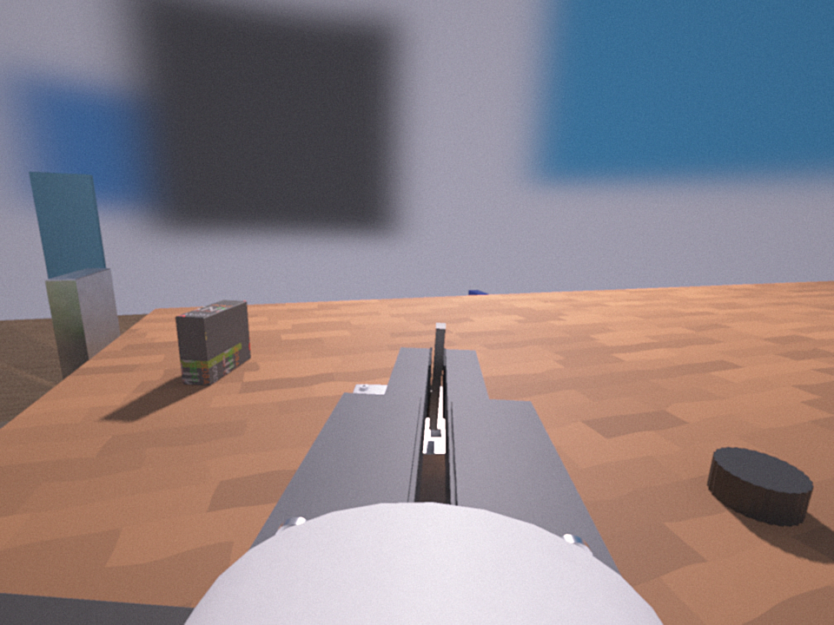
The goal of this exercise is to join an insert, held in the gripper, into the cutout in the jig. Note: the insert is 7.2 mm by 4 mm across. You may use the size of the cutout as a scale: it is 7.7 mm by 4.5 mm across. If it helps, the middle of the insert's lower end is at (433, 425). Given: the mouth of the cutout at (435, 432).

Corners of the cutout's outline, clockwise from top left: (430, 428), (440, 428), (441, 437), (431, 437)
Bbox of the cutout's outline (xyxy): [430, 428, 441, 437]
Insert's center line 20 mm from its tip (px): (436, 383)
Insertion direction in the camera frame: [-0.02, 0.97, 0.23]
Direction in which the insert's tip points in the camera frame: [-0.06, 0.96, 0.27]
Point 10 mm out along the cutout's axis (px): (436, 412)
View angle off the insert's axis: 59 degrees
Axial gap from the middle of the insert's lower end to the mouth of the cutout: 5.2 mm
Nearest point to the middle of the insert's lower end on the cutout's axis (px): (436, 422)
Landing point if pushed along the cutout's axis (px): (432, 436)

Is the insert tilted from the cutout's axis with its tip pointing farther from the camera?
Yes

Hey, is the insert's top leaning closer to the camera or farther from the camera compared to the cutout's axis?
Closer

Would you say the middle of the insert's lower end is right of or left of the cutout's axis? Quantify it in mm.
1.4 mm left

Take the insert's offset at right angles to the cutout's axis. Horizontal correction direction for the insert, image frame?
right

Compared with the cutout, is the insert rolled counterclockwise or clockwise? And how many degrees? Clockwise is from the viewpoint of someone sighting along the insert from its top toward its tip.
Can't tell exactly from this view: probably between 9 degrees clockwise and 19 degrees counterclockwise. I'd look again from closer, or from another side.

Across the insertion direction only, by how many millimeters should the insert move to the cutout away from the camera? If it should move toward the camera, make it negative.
+3.2 mm

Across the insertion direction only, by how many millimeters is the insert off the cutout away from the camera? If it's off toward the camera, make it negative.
-3.2 mm

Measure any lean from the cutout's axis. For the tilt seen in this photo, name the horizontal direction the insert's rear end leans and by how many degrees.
Right, 2°
